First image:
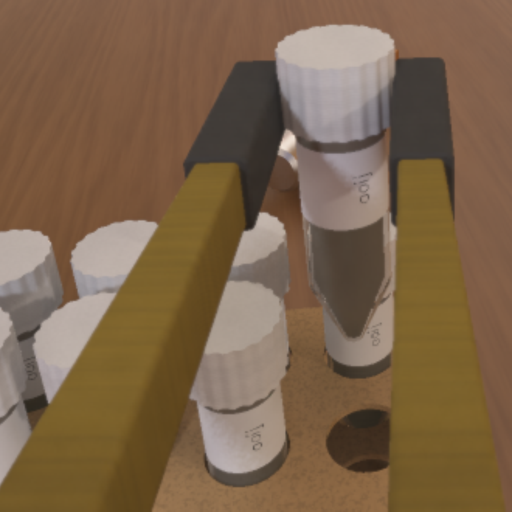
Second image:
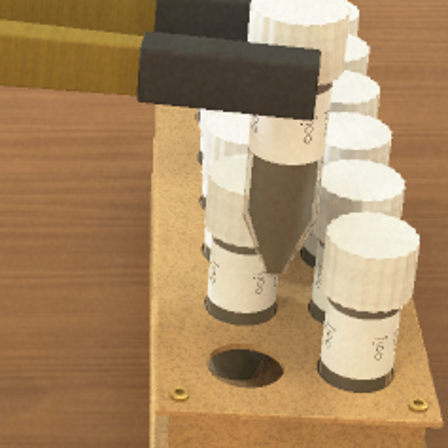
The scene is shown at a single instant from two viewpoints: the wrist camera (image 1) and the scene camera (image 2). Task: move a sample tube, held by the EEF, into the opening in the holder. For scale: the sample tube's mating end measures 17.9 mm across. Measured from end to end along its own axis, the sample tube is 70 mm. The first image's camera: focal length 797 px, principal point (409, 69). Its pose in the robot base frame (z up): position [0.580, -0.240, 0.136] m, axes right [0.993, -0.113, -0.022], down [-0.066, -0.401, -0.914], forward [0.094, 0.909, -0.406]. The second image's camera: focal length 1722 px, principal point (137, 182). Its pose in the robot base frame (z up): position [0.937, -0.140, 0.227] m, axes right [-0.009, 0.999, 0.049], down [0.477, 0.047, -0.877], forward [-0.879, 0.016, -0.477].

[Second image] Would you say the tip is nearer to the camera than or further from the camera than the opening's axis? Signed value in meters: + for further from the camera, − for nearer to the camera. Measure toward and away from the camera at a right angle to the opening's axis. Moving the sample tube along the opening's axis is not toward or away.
0.0021
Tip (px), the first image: (353, 334)
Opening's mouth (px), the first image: (367, 436)
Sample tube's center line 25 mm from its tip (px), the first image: (347, 242)
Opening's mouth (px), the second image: (245, 365)
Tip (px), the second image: (273, 273)
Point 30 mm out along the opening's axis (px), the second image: (255, 261)
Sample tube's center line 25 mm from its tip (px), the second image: (282, 182)
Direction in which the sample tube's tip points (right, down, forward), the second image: [-0.05, 0.88, 0.48]
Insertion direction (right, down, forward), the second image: [-0.05, 0.88, 0.48]
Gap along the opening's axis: 0.0261 m
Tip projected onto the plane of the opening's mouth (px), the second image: (264, 362)
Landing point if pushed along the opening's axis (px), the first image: (359, 420)
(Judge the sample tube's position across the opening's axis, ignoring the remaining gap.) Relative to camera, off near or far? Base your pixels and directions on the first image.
Far
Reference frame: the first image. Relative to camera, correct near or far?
Near
